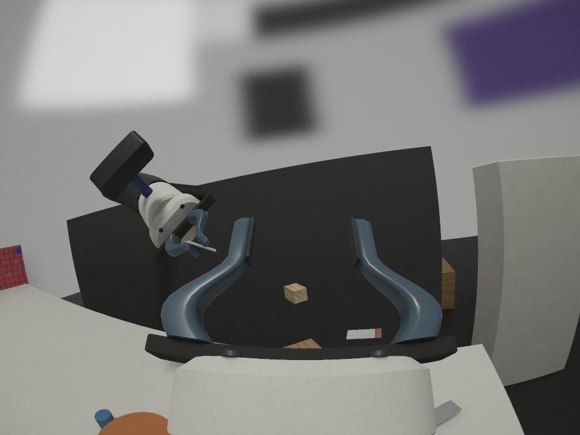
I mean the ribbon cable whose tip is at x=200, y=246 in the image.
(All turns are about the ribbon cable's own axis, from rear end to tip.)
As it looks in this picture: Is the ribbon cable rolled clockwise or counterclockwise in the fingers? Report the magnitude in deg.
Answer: Counterclockwise, 24°

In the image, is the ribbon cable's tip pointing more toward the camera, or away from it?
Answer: Toward

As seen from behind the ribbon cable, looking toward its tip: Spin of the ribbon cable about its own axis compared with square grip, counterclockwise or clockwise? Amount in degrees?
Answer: Clockwise, 24°

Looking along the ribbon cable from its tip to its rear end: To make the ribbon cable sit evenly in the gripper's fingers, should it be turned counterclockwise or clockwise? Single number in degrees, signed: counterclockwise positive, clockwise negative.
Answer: -24
